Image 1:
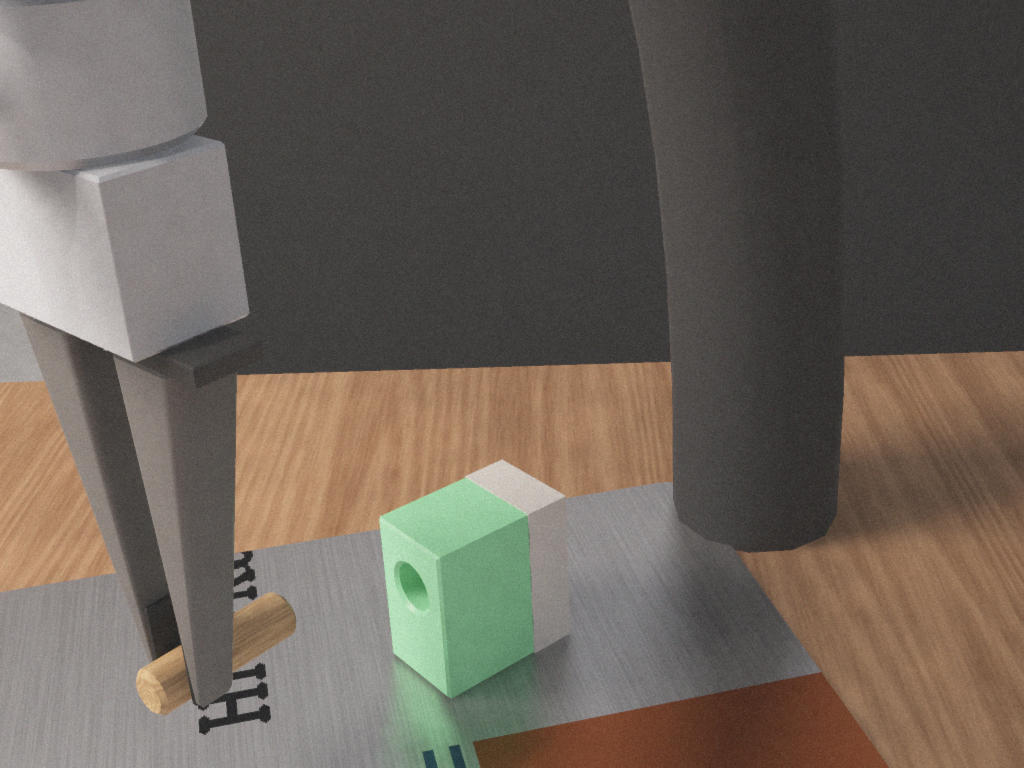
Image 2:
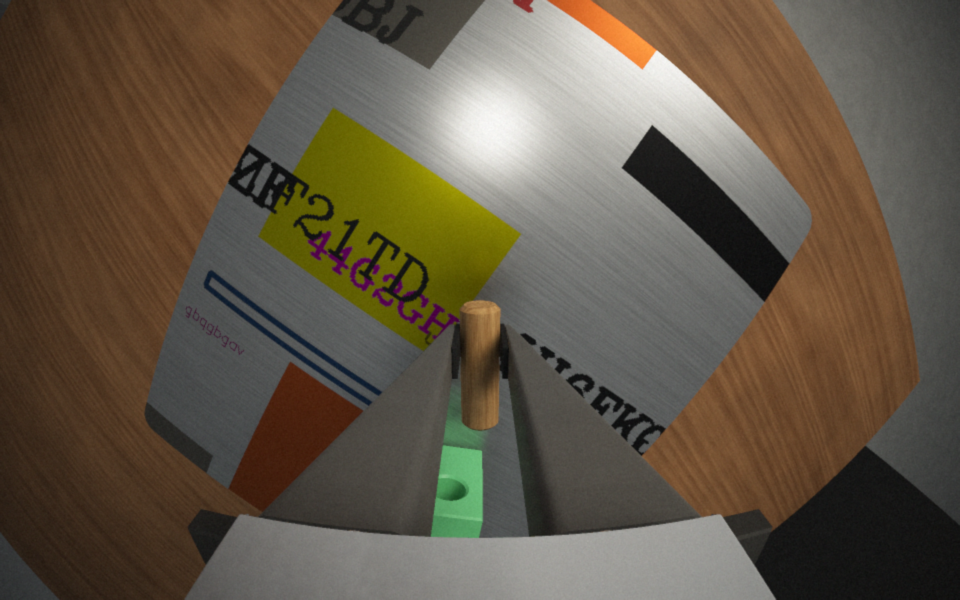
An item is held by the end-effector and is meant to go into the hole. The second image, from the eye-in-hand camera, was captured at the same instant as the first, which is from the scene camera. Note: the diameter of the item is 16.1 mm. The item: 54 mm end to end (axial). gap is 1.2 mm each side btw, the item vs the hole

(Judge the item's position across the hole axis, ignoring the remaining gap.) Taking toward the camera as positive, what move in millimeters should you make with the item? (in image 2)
-7.7 mm

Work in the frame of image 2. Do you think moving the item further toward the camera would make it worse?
Yes

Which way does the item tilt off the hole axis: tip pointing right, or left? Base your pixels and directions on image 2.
right

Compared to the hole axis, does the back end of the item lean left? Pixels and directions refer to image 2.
yes

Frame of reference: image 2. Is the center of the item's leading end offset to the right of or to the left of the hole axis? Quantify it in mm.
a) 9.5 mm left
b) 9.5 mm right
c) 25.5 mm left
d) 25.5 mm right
b

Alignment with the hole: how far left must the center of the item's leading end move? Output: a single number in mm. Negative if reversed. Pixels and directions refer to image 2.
9.5

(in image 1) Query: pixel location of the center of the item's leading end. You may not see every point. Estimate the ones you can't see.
(283, 611)

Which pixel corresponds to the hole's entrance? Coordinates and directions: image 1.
(411, 588)

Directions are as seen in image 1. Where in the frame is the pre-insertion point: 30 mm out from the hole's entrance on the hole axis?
(339, 624)

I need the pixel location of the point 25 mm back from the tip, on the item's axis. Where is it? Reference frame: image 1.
(223, 648)

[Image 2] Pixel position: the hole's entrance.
(448, 487)

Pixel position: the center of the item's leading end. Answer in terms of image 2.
(479, 423)

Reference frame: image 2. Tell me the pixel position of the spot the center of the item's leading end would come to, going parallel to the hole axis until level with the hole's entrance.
(465, 499)

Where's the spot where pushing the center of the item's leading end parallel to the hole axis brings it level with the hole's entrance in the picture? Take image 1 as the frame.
(394, 558)

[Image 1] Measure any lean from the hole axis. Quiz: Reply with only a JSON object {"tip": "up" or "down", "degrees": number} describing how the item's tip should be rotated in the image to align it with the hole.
{"tip": "down", "degrees": 6}

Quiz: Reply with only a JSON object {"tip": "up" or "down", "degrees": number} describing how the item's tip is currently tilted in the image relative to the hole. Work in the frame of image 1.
{"tip": "up", "degrees": 6}
